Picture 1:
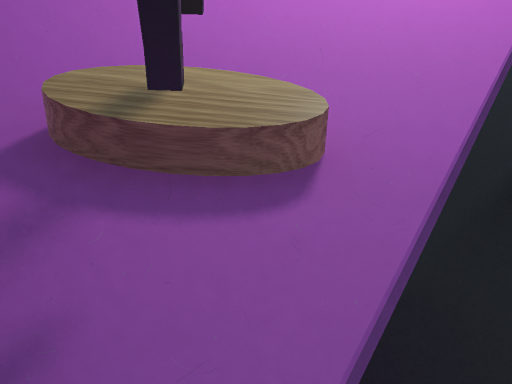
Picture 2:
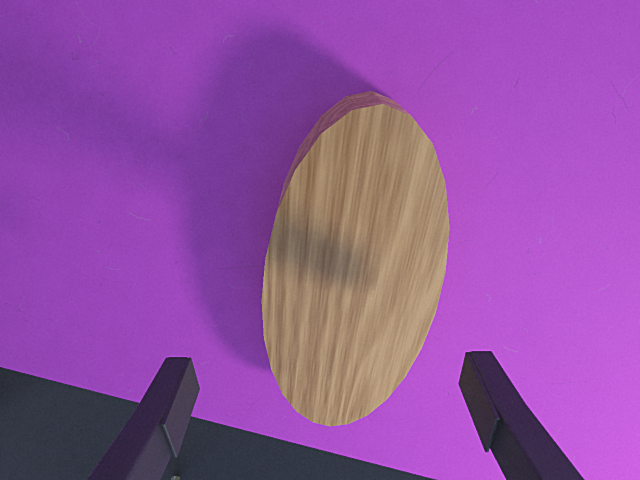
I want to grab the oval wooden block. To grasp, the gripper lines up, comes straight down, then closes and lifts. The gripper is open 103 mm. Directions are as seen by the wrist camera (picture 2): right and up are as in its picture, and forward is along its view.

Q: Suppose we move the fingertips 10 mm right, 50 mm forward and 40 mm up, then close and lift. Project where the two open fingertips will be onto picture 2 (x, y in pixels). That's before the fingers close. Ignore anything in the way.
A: [247, 263] and [444, 258]

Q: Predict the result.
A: It's held firmly, and lifts cleanly.
